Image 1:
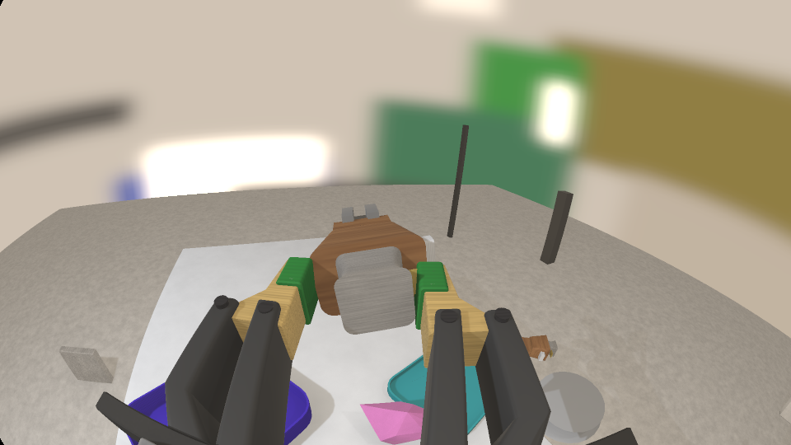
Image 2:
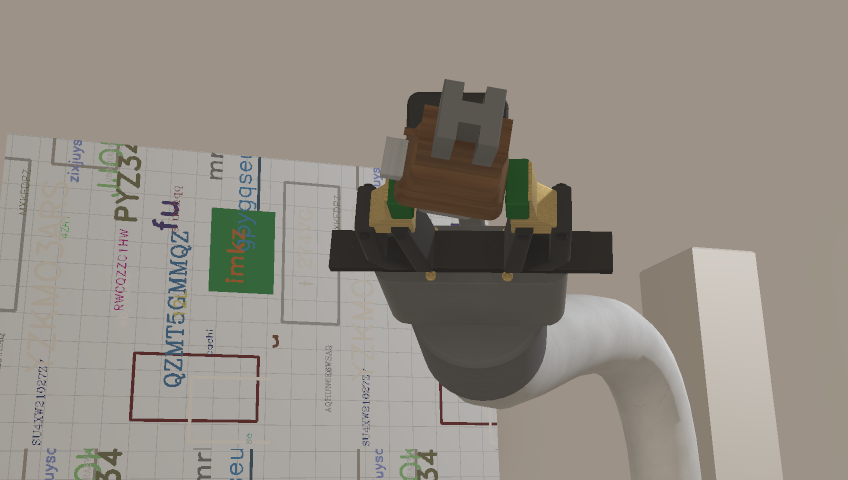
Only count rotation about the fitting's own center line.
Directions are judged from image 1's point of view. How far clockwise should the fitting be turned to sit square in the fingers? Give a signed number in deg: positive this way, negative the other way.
7
